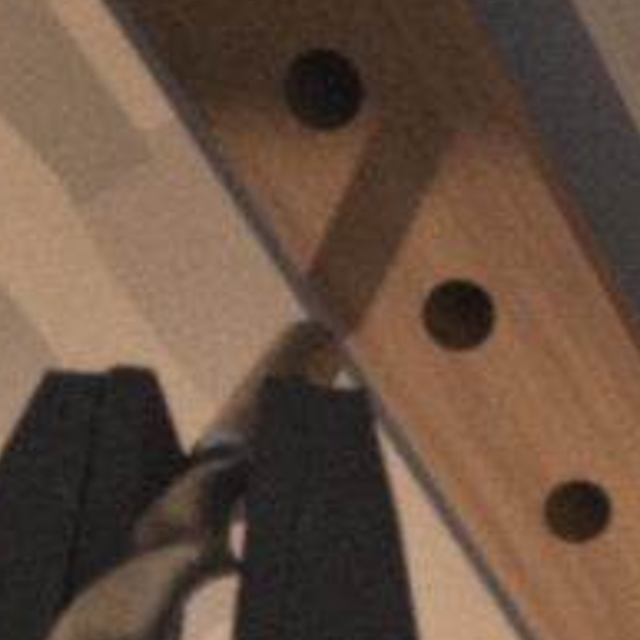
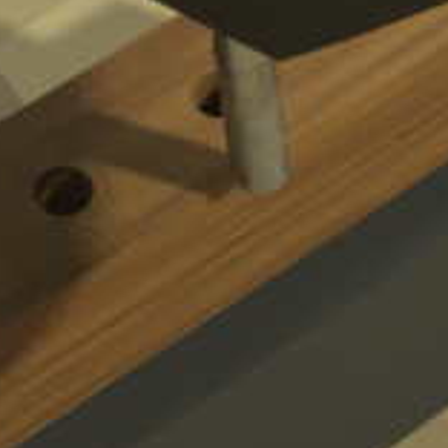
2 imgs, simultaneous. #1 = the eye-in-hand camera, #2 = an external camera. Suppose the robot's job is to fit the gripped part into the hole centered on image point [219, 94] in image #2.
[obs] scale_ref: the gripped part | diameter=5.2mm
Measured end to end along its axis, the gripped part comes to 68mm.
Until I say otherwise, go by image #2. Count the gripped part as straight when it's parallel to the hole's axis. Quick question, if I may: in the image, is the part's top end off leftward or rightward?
It is off 5.2° leftward.

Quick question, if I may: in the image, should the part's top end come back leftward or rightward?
It should come back 5.2° rightward.

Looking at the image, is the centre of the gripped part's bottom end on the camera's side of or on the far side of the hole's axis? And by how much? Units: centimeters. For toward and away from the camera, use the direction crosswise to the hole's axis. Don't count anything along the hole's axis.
Camera's side, 1.03 cm

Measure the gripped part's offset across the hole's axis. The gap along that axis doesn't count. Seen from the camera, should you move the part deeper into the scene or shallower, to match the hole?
Deeper
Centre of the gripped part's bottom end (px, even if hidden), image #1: (307, 354)
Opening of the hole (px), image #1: (459, 315)
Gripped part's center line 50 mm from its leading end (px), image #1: (142, 622)
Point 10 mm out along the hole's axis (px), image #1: (453, 358)
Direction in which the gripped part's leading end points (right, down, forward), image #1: [0.00, -0.38, 0.92]
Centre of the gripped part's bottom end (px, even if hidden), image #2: (260, 172)
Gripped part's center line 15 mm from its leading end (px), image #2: (247, 73)
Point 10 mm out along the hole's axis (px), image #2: (219, 27)
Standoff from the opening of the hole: 0.22 cm
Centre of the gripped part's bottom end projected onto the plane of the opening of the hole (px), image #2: (260, 187)
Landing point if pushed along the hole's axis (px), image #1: (311, 345)

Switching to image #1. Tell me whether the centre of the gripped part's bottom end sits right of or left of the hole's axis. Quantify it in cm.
Left, 0.96 cm

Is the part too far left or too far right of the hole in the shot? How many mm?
Left, 9.6 mm
